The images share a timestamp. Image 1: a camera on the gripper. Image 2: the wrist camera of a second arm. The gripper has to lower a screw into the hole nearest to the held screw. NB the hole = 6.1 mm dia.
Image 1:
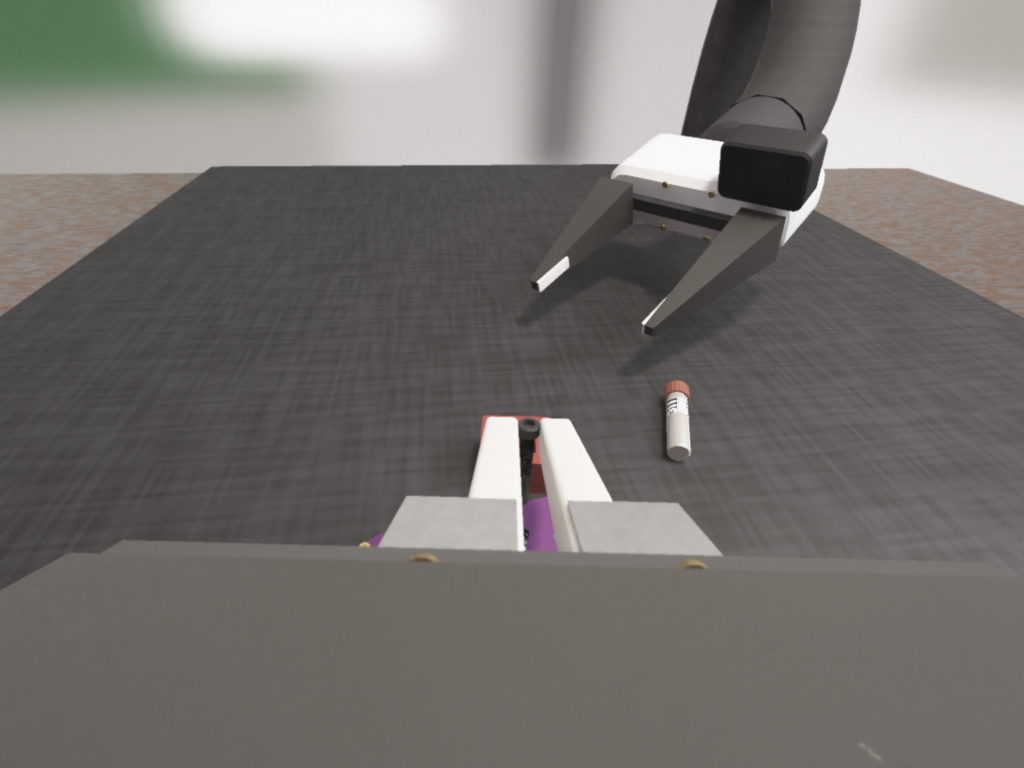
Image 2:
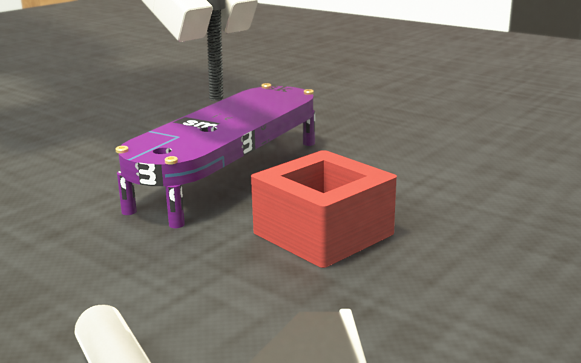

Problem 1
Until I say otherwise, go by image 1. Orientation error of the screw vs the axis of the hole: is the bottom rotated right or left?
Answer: left
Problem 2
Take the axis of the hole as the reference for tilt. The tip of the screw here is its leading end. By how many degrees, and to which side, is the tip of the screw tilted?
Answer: 1.7° to the left
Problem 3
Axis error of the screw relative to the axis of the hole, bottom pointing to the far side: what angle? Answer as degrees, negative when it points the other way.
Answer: -5.1
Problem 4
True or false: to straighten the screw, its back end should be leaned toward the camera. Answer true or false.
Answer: true
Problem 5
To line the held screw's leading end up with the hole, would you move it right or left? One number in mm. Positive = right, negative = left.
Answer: 0.4
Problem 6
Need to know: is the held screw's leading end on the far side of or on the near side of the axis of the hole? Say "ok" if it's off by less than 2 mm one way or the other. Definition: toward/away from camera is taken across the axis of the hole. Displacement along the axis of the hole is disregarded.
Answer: far side
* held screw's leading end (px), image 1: (521, 500)
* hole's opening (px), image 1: (521, 534)
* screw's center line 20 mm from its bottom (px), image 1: (525, 458)
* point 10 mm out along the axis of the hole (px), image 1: (522, 516)
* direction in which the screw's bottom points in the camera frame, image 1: [-0.06, 0.85, 0.52]
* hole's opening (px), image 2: (208, 129)
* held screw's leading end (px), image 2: (216, 98)
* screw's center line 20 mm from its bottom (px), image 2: (214, 40)
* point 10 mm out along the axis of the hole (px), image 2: (206, 101)
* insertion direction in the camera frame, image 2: [0.02, 0.92, 0.39]
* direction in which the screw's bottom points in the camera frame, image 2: [-0.02, 0.88, 0.47]
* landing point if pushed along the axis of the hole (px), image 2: (218, 132)
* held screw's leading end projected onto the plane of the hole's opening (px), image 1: (520, 521)
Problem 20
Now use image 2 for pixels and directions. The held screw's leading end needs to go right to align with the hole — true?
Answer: no
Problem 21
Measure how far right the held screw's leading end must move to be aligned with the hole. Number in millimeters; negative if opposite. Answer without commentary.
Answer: -3.4
